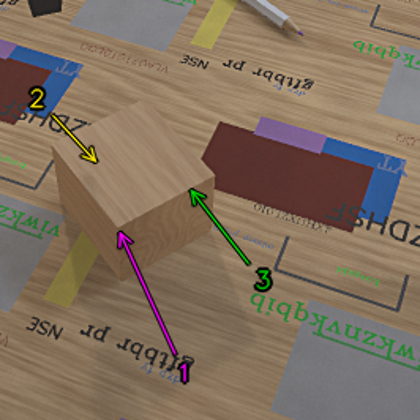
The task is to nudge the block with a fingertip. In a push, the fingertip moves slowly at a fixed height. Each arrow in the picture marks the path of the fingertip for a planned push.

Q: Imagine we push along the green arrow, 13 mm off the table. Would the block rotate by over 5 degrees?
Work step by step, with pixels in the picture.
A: The push goes from (248, 263) to (191, 191).
In the picture, it goes mostly up.
The center of mass is at (133, 188). Projected to the push's height, it's at (134, 200).
The push's line passes right of the center of mass.
Pushing up, right of the center of mass, turns it counterclockwise.
Answer: Yes
